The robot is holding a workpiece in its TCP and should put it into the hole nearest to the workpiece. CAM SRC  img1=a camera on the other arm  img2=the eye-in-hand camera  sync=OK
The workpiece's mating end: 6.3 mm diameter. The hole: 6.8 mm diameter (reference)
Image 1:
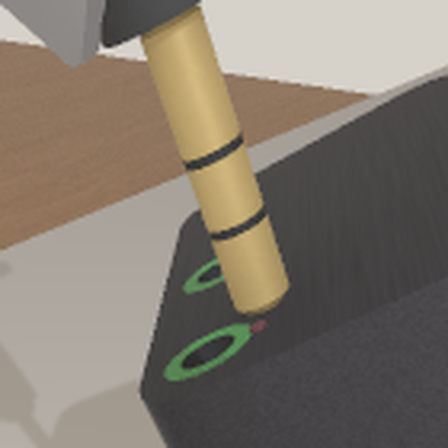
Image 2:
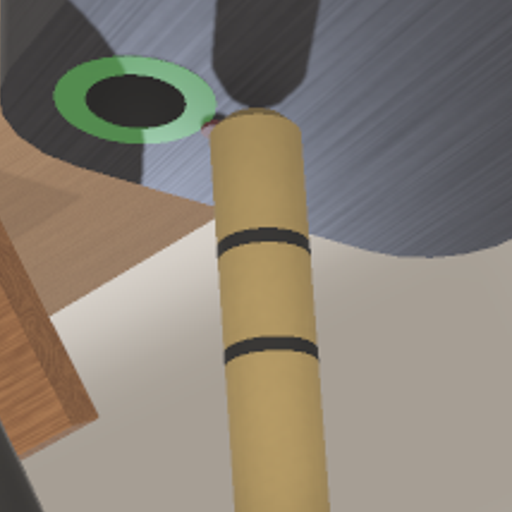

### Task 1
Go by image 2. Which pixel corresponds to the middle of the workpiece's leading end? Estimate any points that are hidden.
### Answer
(254, 123)
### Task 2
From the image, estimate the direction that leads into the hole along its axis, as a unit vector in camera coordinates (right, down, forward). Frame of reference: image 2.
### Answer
[-0.04, -0.98, 0.21]
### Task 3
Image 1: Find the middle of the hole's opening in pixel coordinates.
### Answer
(207, 352)
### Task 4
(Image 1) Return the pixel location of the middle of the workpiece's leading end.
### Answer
(264, 304)
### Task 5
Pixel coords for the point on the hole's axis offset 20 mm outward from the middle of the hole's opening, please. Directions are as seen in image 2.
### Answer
(137, 377)
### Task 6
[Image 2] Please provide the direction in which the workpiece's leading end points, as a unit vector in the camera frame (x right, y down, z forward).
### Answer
[-0.08, -0.99, 0.15]
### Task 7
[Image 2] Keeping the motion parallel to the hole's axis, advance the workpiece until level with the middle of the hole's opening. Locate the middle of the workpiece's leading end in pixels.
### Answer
(254, 109)
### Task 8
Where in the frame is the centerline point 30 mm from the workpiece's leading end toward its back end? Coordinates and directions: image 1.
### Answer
(166, 11)
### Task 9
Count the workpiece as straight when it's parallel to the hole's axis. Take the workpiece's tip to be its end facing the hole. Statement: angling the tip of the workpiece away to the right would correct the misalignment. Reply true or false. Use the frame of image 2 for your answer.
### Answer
true
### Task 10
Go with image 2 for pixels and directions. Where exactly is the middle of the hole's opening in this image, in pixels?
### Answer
(135, 101)
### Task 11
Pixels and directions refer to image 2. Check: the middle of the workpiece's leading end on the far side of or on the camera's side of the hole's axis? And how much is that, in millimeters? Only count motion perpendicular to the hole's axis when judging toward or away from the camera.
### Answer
Far side, 1 mm
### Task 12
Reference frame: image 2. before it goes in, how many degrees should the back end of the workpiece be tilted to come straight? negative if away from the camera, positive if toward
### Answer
+3.2°
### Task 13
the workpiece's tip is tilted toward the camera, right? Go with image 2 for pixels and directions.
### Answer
yes
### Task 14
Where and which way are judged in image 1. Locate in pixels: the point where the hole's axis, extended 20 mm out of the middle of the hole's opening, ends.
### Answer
(128, 180)
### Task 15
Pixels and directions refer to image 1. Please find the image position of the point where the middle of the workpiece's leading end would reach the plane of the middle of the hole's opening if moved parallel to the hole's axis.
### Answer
(268, 312)
